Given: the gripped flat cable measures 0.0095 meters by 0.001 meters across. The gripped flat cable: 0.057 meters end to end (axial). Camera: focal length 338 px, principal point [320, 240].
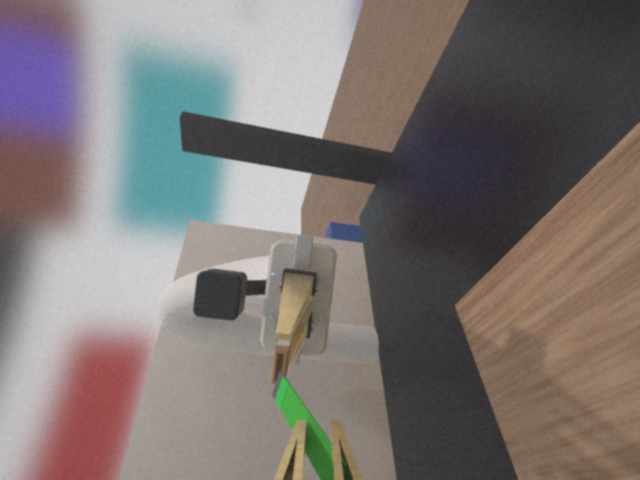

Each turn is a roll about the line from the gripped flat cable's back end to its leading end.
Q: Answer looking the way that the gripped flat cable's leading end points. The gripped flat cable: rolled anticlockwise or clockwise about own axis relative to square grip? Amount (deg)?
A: 19.2 degrees clockwise

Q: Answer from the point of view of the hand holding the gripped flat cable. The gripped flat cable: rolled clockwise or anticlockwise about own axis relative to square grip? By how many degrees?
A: 19.2 degrees clockwise
